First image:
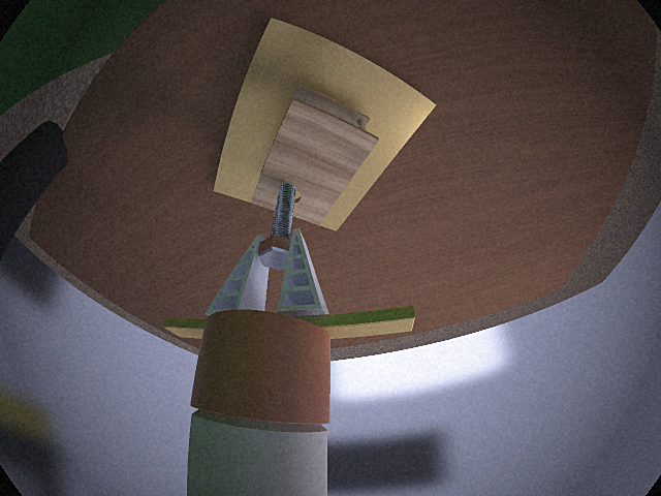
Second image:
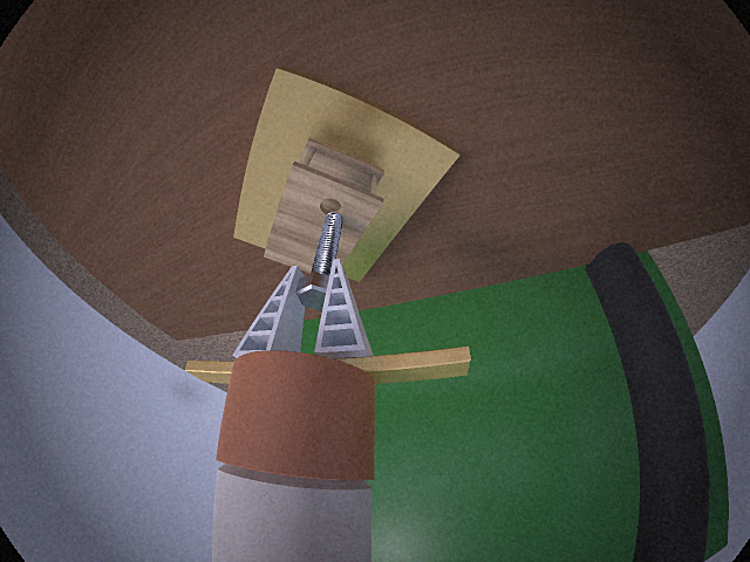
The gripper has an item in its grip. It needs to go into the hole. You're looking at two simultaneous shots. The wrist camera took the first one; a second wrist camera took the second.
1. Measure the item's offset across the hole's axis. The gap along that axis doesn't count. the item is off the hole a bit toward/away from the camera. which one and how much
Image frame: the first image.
toward, 7.4 mm

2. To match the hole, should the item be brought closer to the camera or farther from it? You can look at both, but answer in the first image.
Farther

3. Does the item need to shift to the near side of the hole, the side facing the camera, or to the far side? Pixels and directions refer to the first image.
far

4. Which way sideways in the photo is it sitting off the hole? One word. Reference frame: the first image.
left

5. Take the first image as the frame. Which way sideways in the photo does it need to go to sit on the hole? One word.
right
